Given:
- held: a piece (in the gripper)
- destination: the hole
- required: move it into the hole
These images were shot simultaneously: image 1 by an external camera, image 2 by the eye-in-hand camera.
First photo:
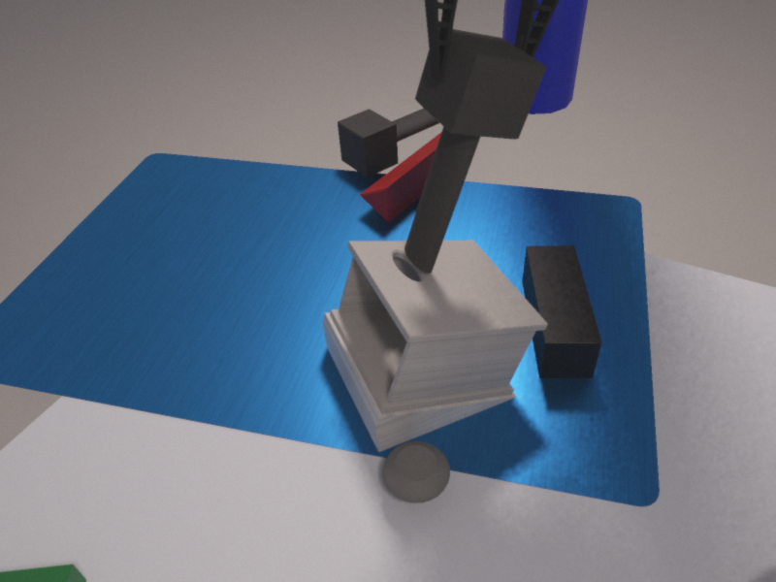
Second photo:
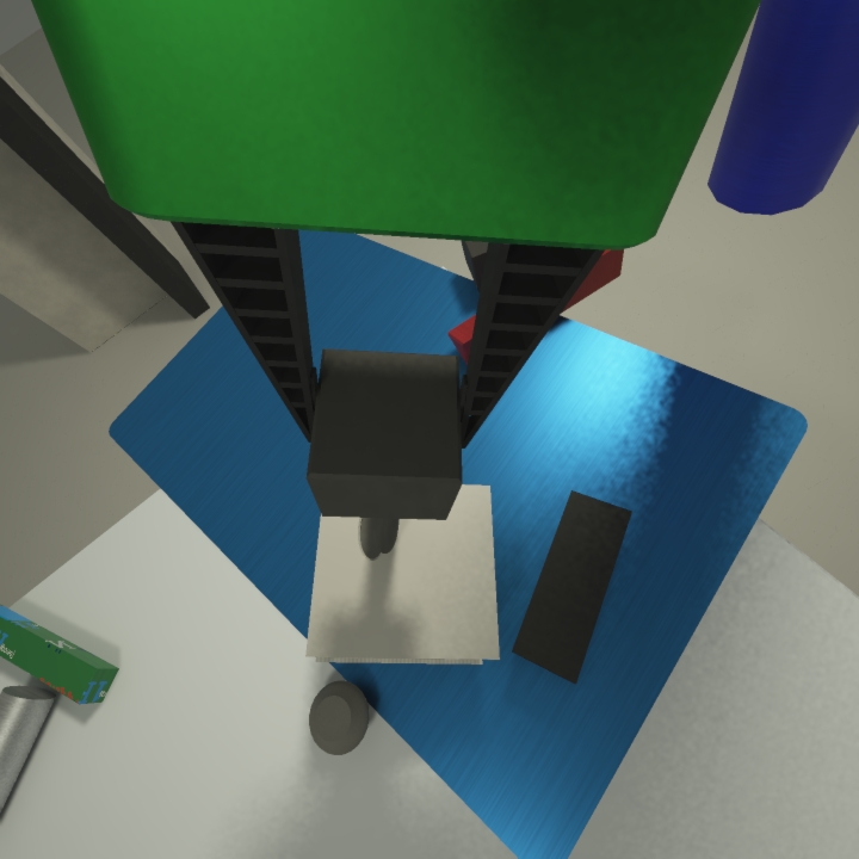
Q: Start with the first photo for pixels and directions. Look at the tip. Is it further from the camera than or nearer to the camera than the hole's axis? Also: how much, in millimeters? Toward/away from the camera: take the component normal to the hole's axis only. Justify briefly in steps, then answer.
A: The first photo: tip at (418, 258), hole at (407, 265)
The second photo: tip at (386, 525), hole at (373, 528)
Let g be the gap along the axis, d the offset away from the first photo's camera, and s the offset to the right in the first photo
s ≈ 4.2 mm
In the first photo it looks 5.0 mm out along the axis: 0.86 g + 0.51 d = 5.0
In the second photo it looks 6.0 mm across the axis (right is positive): 0.69 d + 0.73 s = 6.0
Solving: g = 3.3 mm, d = 4.3 mm
Answer: further, 4.3 mm

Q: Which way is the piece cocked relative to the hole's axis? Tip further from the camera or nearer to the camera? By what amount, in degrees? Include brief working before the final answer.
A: If it were straight, the piece would be seen about 60° from end-on
It's seen about 60° from end-on
Its tail end leans 60 - 60 = 0°
Answer: 0 degrees

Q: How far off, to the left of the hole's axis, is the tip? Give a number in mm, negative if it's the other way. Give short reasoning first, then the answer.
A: Tip at (418, 258), hole at (407, 265)
Gap along the axis ≈ 3.3 mm
Pushed straight in, it lands at (416, 263)
Its miss has a component of 7.8 px to the right
Scale that way ≈ 1.85 px/mm
Offset = 7.8 / 1.85 = 4.2 mm
Answer: -4.2

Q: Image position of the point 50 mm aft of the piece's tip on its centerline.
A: (446, 176)

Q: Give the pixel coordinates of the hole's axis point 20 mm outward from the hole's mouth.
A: (418, 233)

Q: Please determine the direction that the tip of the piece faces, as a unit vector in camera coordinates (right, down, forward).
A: [-0.25, 0.79, 0.55]

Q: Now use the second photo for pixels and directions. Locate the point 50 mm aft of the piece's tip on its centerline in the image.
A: (386, 491)

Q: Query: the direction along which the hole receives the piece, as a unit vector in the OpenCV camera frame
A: [-0.07, 0.44, 0.90]

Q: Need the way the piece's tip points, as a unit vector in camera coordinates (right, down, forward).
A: [-0.07, 0.44, 0.90]

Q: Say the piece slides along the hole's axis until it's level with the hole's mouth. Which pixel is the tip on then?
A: (386, 526)
